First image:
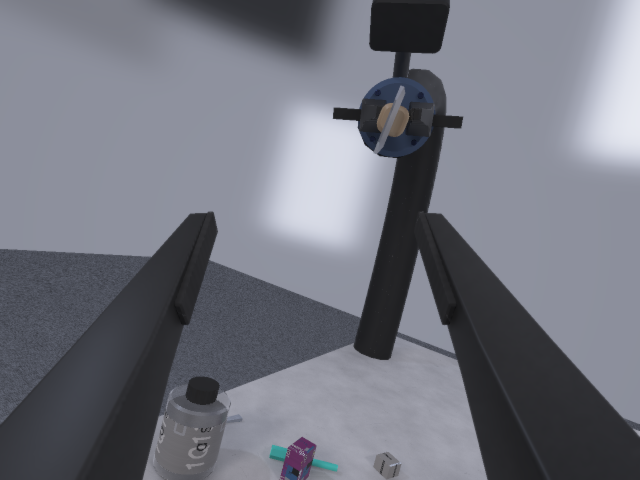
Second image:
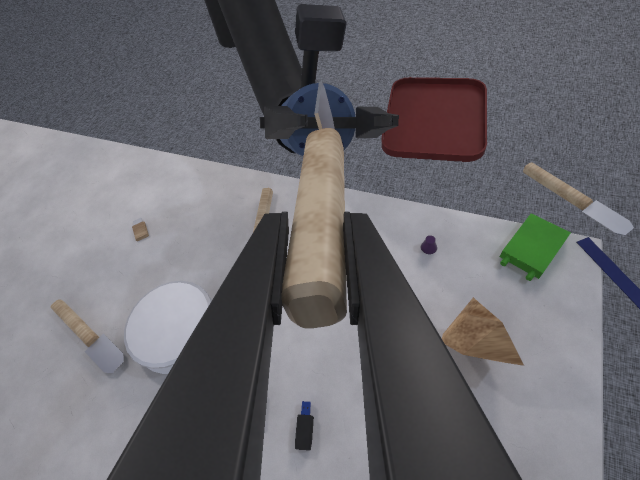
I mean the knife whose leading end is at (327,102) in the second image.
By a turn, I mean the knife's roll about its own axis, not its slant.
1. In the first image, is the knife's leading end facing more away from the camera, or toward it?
toward
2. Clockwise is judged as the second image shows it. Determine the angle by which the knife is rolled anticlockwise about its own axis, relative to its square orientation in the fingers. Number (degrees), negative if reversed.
16
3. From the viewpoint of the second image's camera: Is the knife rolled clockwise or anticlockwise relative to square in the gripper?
anticlockwise
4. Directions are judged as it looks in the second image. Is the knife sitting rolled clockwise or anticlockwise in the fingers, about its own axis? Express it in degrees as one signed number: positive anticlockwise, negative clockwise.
16
